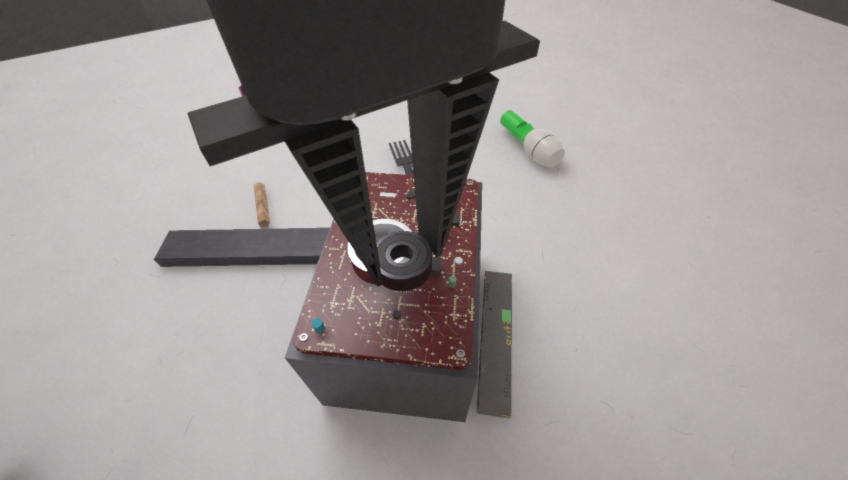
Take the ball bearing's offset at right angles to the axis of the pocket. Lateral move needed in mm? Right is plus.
-9.1 mm
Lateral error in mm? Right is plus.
9.1 mm
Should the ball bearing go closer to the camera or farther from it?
Farther
